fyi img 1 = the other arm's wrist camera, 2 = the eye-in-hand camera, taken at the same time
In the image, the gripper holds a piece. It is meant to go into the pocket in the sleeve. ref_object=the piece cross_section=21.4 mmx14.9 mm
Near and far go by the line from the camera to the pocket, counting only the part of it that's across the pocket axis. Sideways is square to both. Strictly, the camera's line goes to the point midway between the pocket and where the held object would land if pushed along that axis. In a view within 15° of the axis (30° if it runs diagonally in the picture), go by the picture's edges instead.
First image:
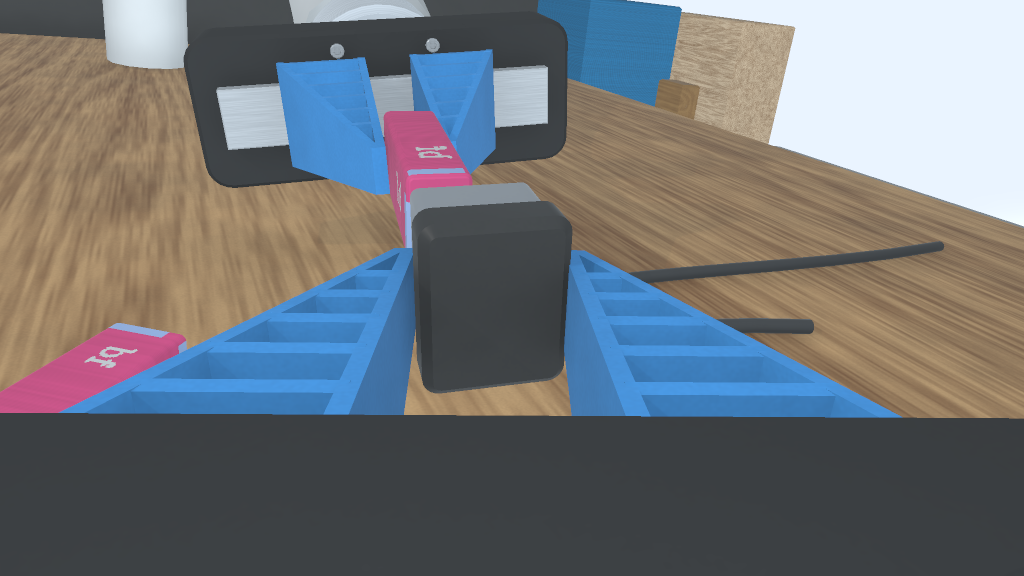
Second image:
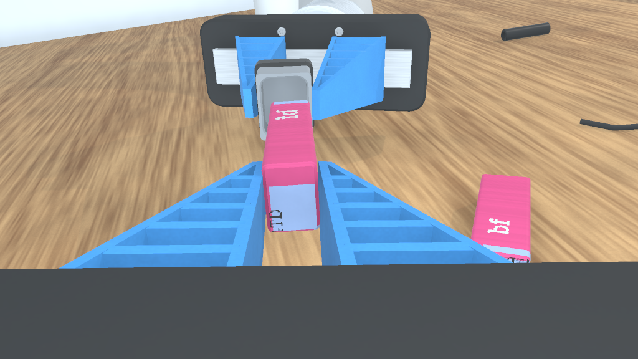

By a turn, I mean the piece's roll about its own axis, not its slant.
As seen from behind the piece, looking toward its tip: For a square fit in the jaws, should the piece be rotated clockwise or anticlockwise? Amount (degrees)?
4 degrees clockwise
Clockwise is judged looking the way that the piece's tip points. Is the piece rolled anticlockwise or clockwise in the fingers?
anticlockwise
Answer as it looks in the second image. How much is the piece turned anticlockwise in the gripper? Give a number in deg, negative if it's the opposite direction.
4
